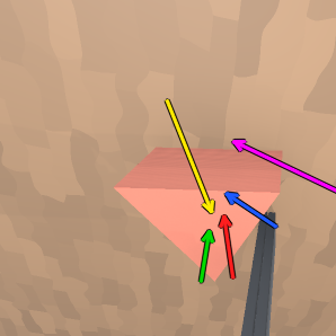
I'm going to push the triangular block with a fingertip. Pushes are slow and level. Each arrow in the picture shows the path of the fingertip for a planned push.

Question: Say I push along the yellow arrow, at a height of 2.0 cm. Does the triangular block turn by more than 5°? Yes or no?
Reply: No
